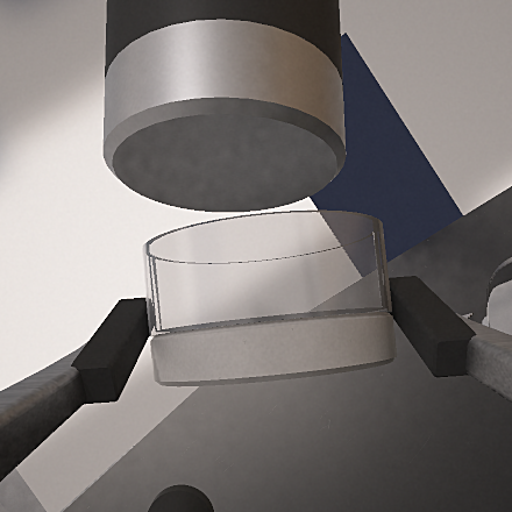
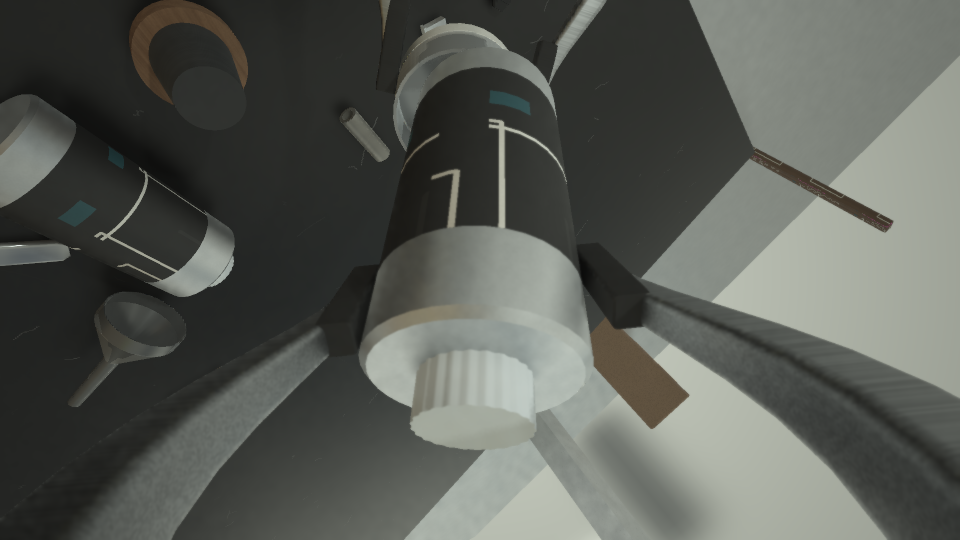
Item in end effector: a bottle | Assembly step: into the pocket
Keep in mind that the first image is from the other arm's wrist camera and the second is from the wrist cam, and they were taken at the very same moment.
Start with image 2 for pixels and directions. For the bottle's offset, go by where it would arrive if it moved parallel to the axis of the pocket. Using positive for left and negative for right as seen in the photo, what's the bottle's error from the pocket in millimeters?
-11 mm
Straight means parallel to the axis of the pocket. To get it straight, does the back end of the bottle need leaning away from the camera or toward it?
Toward the camera
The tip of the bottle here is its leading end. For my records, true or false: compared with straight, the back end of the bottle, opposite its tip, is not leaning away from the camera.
False
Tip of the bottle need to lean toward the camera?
No
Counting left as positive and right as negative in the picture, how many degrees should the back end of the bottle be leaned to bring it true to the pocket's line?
-6°
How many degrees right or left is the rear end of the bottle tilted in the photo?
6° left.
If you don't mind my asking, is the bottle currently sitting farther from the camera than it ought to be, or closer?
closer
